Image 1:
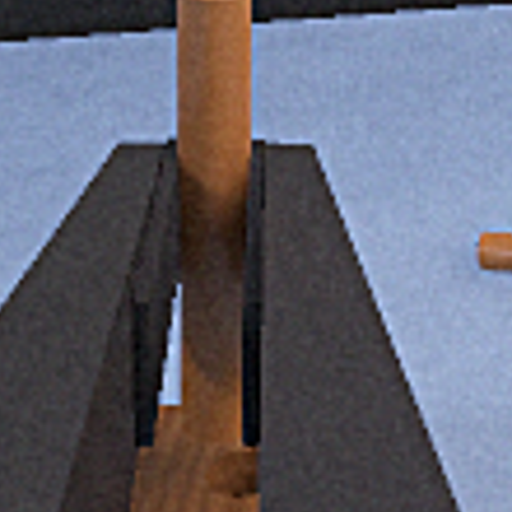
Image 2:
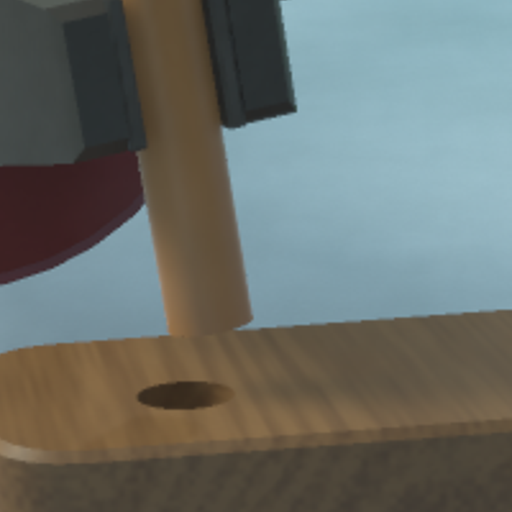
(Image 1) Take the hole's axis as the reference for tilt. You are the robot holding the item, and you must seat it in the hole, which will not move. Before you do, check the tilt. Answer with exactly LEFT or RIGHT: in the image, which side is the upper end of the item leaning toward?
RIGHT
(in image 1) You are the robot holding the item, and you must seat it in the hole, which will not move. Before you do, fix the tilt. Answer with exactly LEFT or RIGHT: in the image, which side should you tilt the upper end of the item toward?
LEFT
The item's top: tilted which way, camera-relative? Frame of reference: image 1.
Toward the camera.
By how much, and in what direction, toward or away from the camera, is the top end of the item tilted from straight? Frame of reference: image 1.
5° toward the camera
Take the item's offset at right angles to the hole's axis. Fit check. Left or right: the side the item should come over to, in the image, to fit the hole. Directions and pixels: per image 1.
Right
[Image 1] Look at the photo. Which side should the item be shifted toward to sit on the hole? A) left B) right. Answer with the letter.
B
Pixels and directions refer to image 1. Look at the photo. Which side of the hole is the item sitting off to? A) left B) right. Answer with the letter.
A
